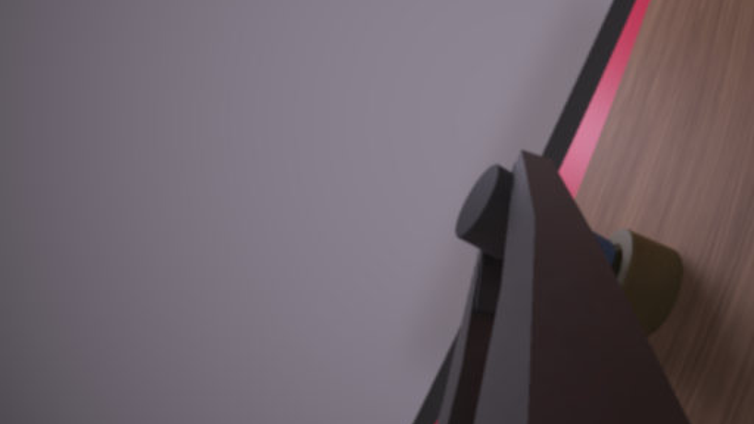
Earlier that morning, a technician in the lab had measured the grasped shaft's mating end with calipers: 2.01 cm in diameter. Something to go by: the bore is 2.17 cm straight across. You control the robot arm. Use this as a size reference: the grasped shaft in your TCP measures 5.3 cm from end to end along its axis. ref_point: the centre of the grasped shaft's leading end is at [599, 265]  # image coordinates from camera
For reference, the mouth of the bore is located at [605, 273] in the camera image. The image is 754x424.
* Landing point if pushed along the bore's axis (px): [613, 270]
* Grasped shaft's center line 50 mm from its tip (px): [483, 204]
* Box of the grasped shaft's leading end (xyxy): [584, 244, 614, 286]
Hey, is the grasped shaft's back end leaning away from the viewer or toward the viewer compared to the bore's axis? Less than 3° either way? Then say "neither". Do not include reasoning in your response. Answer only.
Toward
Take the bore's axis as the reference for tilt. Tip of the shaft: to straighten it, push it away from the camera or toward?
Toward
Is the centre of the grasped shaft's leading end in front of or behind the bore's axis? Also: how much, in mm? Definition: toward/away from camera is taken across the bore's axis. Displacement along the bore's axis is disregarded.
In front, 6.0 mm
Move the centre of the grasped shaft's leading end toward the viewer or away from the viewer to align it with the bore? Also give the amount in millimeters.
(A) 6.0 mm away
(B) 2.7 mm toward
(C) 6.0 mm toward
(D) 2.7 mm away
A
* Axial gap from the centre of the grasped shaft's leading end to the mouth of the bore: 6.0 mm
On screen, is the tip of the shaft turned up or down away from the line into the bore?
down
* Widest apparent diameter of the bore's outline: 56 px
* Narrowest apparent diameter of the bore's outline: 20 px
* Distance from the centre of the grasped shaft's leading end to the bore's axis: 6.4 mm
